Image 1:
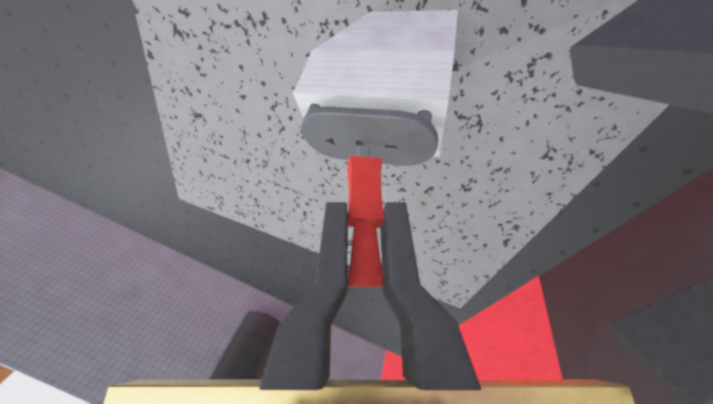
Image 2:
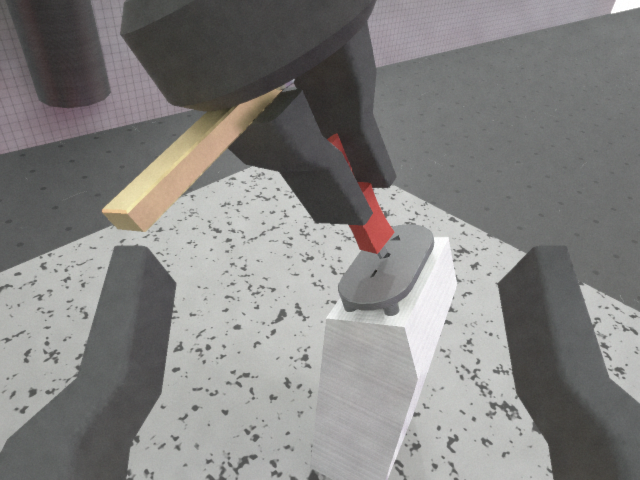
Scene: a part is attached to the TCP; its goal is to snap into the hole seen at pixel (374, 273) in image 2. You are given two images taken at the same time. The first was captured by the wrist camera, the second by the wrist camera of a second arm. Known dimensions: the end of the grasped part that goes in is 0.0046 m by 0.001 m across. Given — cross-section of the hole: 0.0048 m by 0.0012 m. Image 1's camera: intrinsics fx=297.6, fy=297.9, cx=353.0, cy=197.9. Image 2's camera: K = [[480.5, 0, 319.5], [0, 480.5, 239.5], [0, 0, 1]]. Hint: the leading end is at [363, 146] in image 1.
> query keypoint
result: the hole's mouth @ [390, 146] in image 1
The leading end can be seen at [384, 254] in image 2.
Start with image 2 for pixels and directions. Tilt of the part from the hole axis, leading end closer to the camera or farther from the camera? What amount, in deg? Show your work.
If it were straight, the part would be seen about 59° from end-on
It's seen about 50° from end-on
Its tail end leans 59 - 50 = 9° closer to the camera, so its leading end points farther from the camera
Answer: 9 deg farther

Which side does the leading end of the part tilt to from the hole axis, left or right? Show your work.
Leading end at [384, 254]
10 mm back along its center line: [373, 234]
If it were straight, that would be at [378, 230]
The difference has a component of 5.1 px left
At about 2.92 px/mm, that's 5.1 / 2.92 = 1.7 mm
Its tail end leans asin(1.7 / 10) = 10° that way, so its leading end points right
Answer: Right

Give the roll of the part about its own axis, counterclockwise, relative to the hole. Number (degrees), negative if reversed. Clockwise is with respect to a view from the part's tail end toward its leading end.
-18

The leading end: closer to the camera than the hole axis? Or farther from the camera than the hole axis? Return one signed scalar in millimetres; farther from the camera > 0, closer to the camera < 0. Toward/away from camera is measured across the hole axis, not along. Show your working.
Image 2: leading end at [384, 254], hole at [374, 273]
Image 1: leading end at [363, 146], hole at [390, 146]
Let g be the gap along the axis, d the offset away from image 2's camera, and s the offset to the right in image 2
s ≈ 5.2 mm
In image 2 it looks 5.5 mm out along the axis: 0.84 g + 0.54 d - 0.01 s = 5.5
In image 1 it looks -9.5 mm across the axis (right is positive): -0.76 d - 0.64 s = -9.5
Solving: g = 1.4 mm, d = 8.1 mm
Answer: 8.1
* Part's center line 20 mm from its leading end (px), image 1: [364, 197]
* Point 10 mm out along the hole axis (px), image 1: [385, 170]
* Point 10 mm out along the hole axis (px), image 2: [367, 249]
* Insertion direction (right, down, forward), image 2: [0.28, 0.84, 0.46]
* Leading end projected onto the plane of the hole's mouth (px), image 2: [385, 258]
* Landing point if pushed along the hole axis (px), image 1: [364, 143]

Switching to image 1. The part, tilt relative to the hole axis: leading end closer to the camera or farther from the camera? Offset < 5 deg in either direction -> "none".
none
